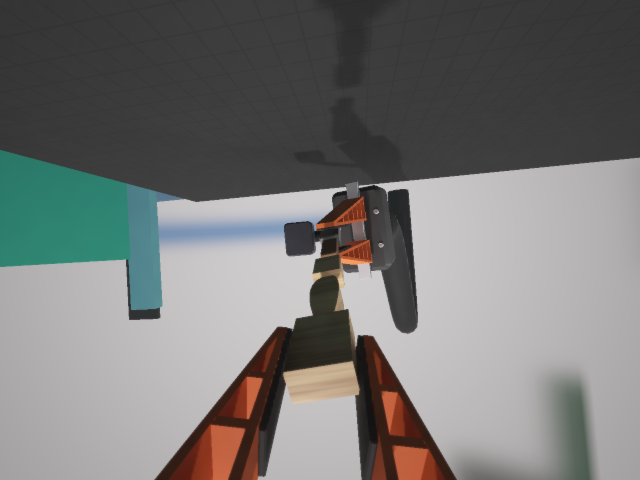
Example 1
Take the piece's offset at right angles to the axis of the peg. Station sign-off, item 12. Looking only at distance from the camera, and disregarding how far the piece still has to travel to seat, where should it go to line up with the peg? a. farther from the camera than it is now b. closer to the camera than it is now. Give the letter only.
a
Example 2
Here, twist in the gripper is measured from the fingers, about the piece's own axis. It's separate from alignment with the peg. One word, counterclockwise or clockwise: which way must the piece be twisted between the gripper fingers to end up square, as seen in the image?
clockwise
